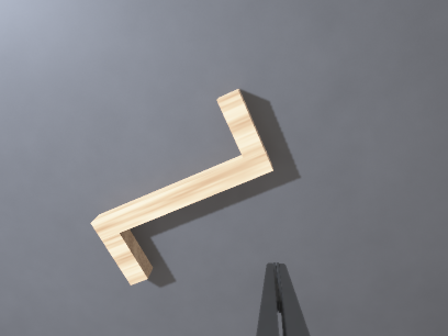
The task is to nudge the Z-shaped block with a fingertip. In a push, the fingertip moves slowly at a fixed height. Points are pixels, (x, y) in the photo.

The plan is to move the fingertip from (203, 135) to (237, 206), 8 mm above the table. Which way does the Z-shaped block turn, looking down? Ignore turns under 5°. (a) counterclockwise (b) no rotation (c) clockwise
c
